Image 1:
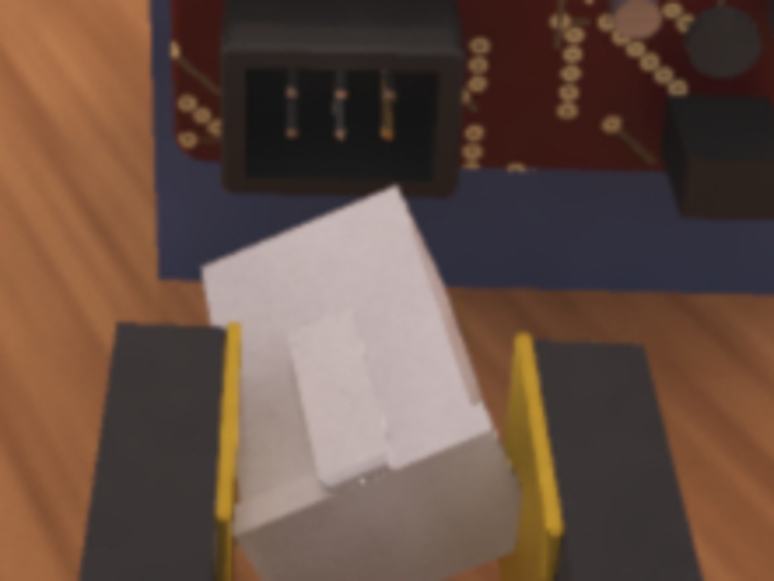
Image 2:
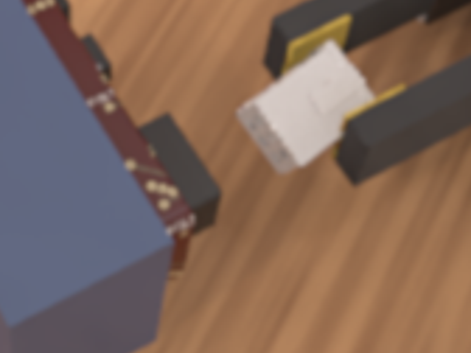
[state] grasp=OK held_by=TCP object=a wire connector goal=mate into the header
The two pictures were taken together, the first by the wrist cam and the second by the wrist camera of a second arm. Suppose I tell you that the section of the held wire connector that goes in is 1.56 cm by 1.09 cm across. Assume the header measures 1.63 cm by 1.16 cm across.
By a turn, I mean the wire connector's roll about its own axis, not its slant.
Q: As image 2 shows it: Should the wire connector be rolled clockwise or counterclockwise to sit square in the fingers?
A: counterclockwise
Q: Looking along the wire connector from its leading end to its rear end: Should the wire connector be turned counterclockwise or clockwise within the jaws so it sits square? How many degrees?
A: counterclockwise, 23°
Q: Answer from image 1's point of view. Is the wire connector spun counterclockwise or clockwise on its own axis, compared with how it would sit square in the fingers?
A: counterclockwise
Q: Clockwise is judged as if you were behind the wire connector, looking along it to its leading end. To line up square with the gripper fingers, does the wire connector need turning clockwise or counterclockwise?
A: clockwise
